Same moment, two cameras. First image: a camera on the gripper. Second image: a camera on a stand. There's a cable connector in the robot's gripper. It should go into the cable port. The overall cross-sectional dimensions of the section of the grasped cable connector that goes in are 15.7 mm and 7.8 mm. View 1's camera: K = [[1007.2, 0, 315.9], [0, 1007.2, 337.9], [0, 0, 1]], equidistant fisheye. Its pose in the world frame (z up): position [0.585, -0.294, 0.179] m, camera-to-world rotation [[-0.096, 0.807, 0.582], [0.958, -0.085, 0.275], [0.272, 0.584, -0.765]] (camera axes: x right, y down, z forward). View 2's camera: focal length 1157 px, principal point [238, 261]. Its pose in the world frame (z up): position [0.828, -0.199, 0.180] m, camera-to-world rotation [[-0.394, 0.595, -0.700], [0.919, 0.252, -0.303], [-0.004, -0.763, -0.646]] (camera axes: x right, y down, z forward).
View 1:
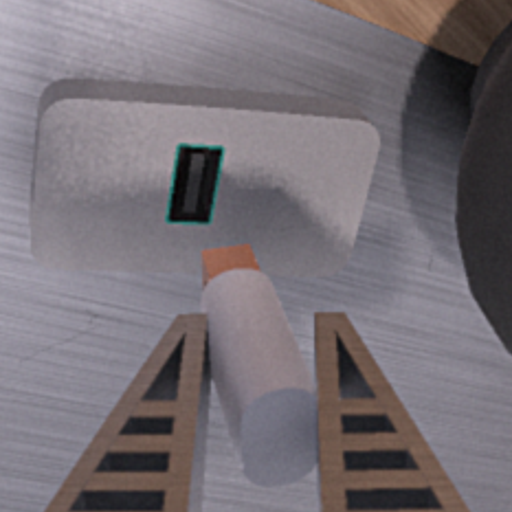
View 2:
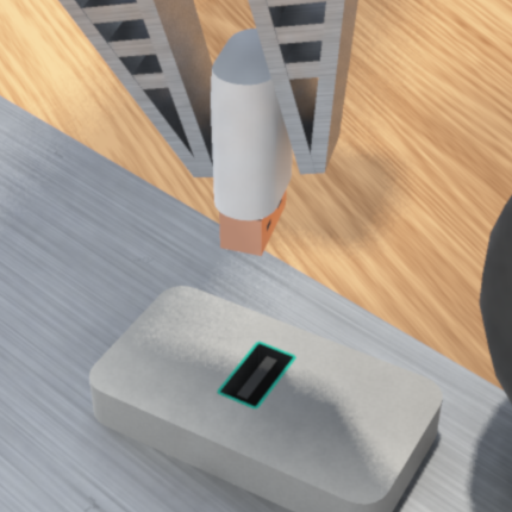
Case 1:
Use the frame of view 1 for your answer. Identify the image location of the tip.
[226, 287]
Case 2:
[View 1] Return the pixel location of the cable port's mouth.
[194, 185]
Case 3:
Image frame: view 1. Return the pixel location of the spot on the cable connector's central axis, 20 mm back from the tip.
[254, 364]
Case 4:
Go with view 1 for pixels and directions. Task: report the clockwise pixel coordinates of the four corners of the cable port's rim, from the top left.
[179, 145], [222, 148], [209, 222], [167, 221]
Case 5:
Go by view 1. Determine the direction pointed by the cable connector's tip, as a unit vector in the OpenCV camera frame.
[-0.27, -0.60, 0.75]
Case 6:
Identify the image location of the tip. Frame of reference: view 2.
[253, 226]
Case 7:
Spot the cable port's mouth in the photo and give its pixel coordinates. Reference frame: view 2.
[257, 374]
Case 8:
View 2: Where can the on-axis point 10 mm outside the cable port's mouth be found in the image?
[257, 339]
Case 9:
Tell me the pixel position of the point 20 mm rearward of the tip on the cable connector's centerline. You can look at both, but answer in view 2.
[253, 137]
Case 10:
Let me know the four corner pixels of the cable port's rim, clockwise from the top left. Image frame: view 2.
[258, 343], [293, 357], [255, 407], [219, 392]
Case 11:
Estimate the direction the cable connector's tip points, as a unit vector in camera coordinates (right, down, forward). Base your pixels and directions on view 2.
[0.01, 0.75, 0.66]
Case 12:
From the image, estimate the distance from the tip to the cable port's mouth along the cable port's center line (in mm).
37.4
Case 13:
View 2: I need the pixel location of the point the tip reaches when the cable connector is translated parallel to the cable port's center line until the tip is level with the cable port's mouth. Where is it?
[253, 369]
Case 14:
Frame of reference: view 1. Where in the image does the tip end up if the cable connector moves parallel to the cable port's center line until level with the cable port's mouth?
[187, 180]
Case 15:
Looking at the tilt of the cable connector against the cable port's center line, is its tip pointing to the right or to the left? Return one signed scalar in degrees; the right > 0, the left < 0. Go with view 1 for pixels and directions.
1
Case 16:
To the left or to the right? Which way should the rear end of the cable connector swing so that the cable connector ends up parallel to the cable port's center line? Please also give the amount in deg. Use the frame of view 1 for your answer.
1° right
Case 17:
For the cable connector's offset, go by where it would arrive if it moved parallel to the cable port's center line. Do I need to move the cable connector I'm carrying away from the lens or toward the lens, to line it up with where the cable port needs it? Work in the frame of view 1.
I need to move it away from the lens.
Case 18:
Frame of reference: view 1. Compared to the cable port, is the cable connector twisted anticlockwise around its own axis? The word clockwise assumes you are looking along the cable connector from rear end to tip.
yes
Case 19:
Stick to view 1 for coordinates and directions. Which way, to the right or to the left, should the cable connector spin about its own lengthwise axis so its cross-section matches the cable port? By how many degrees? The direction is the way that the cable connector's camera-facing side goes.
12° right
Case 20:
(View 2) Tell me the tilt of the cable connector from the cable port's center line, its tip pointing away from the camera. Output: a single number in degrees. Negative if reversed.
1
